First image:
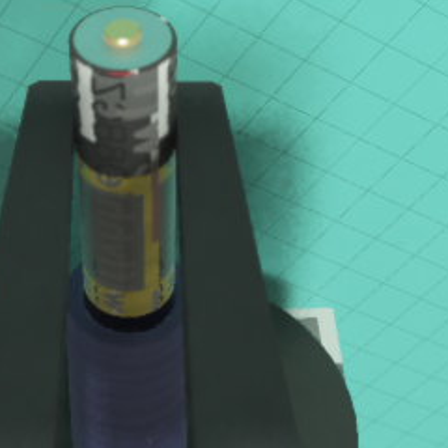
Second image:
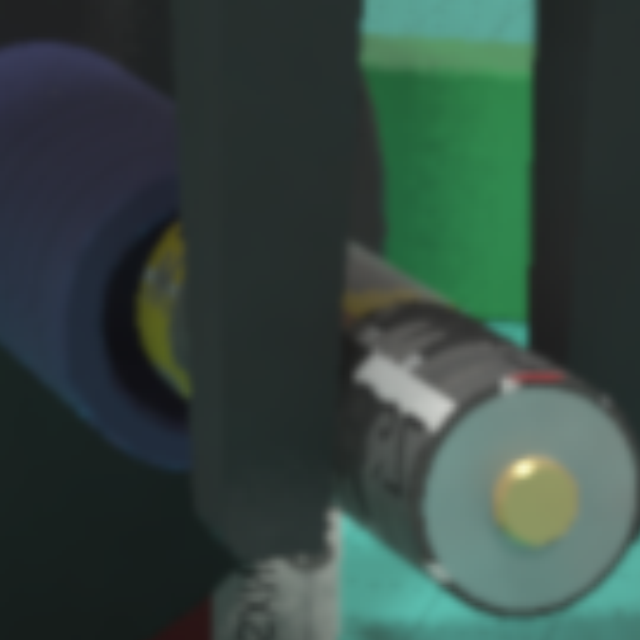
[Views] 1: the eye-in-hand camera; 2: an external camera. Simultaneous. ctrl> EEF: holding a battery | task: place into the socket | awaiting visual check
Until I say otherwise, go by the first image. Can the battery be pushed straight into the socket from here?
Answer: No. Shift the battery 0.25 cm farther from the camera. Then push it straight in.
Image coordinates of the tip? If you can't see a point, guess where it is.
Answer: x=129, y=281
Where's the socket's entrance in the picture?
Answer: x=129, y=293
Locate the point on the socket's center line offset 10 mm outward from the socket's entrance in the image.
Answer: x=129, y=252
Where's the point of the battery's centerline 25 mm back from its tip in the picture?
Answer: x=126, y=171
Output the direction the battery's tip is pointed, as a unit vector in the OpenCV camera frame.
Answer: [0.02, 0.75, 0.66]
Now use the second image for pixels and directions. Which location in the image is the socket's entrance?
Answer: x=212, y=317
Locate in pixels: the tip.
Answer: x=241, y=301
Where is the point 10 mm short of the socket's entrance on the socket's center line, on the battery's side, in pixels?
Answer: x=259, y=354
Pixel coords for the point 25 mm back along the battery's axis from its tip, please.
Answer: x=375, y=393
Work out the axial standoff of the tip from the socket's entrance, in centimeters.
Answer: 0.59
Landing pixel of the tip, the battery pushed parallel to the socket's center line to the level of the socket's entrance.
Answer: x=213, y=281
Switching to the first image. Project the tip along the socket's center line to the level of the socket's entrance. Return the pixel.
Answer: x=129, y=305
